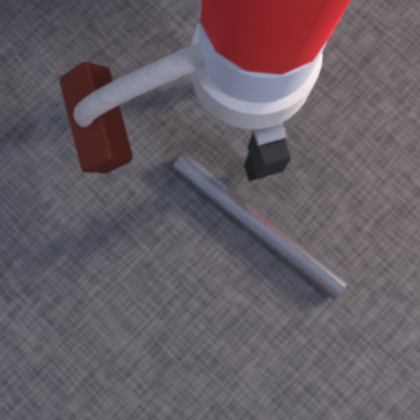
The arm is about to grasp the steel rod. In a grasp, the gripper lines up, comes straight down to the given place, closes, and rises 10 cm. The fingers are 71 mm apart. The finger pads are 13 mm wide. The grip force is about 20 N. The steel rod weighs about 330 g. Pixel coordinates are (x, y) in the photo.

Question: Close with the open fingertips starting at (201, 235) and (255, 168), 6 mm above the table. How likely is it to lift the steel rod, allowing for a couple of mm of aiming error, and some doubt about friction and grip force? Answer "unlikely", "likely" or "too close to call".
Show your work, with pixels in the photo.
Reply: Way in: clear.
The fingers overlap it by 12 mm from their tips.
Width at the pads: 17 mm
Once gripped, the pads press on it head-on.
Weight: about 330 g
Center of mass: (258, 224), 30 mm horizontally from the middle of where it's gripped
The pads can hold that.
Answer: likely
